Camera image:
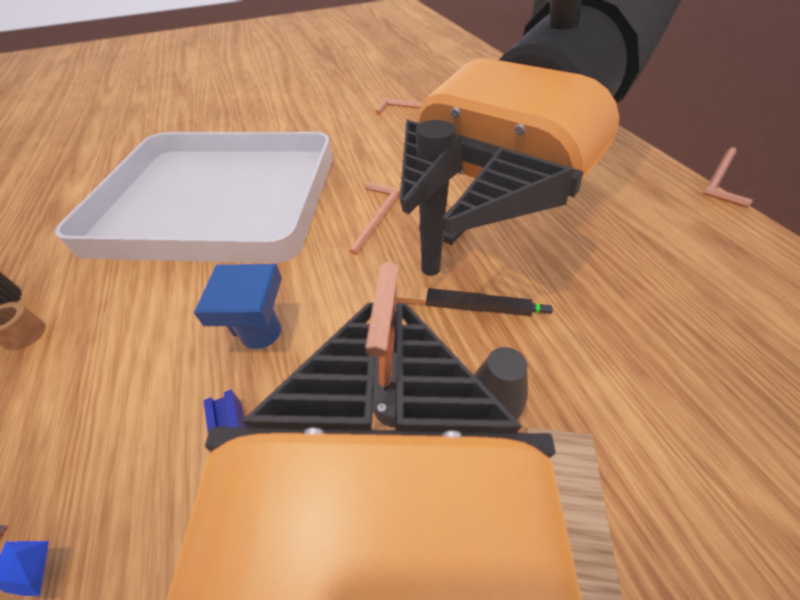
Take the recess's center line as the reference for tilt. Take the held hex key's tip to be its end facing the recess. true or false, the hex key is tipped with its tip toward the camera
false
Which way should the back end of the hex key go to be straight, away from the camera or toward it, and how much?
Away from the camera, 5 degrees.
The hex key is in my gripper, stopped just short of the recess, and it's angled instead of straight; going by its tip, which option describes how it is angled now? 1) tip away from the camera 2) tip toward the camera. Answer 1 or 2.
1
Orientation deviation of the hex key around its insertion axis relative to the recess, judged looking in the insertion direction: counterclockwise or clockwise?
clockwise
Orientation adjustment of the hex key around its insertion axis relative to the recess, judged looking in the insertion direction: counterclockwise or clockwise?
counterclockwise
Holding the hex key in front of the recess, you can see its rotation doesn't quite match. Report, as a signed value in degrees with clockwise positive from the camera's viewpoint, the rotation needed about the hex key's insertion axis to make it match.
-10 degrees
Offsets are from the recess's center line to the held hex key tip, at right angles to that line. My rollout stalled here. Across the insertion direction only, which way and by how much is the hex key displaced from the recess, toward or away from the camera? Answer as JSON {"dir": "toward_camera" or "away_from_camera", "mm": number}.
{"dir": "toward_camera", "mm": 4}
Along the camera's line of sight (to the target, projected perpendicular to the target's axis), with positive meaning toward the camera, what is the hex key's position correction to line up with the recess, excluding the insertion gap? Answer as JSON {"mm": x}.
{"mm": -4}
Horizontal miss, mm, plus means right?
-2 mm
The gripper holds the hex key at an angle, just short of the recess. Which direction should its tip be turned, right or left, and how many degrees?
Right, 4 degrees
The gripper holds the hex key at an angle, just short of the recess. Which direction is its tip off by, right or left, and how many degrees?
Left, 4 degrees
